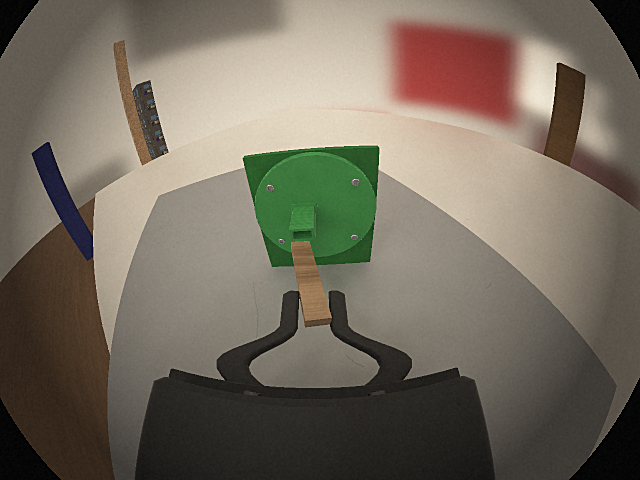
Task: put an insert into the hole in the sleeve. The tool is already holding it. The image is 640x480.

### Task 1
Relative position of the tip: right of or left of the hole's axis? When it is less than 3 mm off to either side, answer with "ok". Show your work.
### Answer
Tip at (300, 244), hole at (302, 234)
Gap along the axis ≈ 12.7 mm
Pushed straight in, it lands at (301, 231)
Its miss has a component of 1.2 px left
Scale that way ≈ 1.57 px/mm
Offset = 1.2 / 1.57 = 0.8 mm
Answer: ok
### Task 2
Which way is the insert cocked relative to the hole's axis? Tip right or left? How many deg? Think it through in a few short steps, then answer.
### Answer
Tip at (300, 244)
50 mm back along its center line: (315, 312)
If it were straight, that would be at (293, 320)
The difference has a component of 20.9 px right
At about 2.34 px/mm, that's 20.9 / 2.34 = 8.9 mm
Its tail end leans asin(8.9 / 50) = 10° that way, so its tip points left
Answer: 10 degrees left
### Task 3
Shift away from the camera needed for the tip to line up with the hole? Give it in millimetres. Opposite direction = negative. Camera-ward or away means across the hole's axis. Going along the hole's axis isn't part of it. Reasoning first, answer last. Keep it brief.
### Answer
Tip at (300, 244), hole at (302, 234)
Gap along the axis ≈ 12.7 mm
Pushed straight in, it lands at (301, 231)
Its miss has a component of 3.4 px toward the camera
Scale that way ≈ 1.22 px/mm
Offset = 3.4 / 1.22 = 2.8 mm
Answer: 2.8
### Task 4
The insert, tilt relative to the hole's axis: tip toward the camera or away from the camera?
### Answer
away
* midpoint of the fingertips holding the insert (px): (313, 293)
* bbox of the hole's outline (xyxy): [292, 230, 312, 239]
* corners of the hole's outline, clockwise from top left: (292, 231), (311, 230), (312, 238), (293, 239)
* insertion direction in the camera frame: [0.01, -0.61, 0.79]
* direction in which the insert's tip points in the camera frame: [-0.18, -0.51, 0.84]
